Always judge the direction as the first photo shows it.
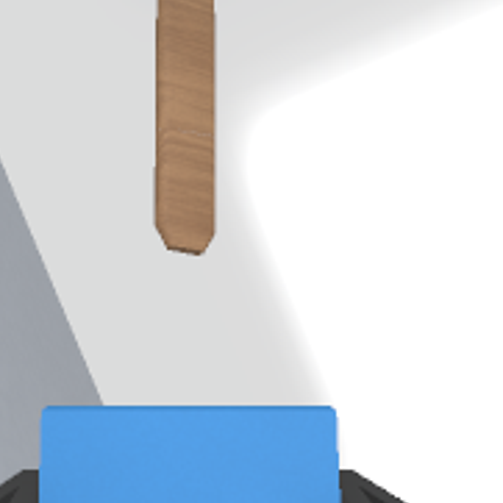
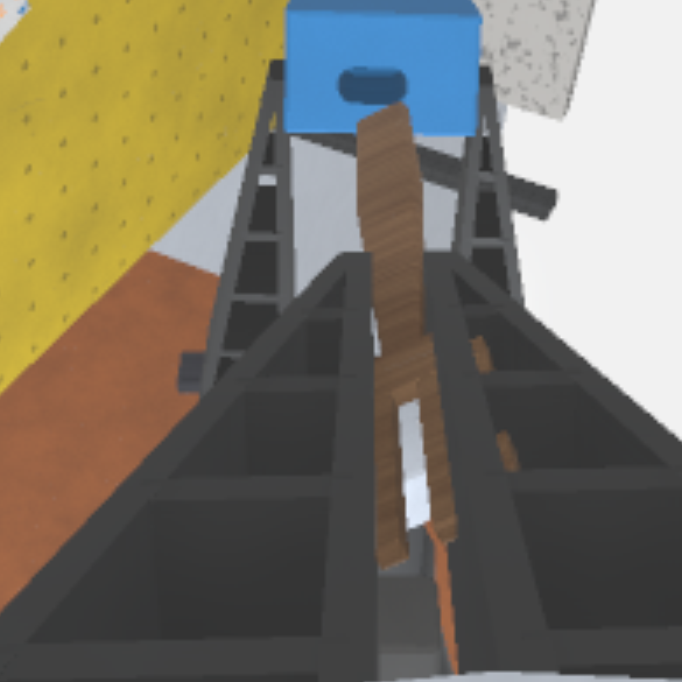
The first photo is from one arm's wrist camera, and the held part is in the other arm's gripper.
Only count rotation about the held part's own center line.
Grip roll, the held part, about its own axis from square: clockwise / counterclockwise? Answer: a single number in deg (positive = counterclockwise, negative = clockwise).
-24
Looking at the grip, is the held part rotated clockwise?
yes
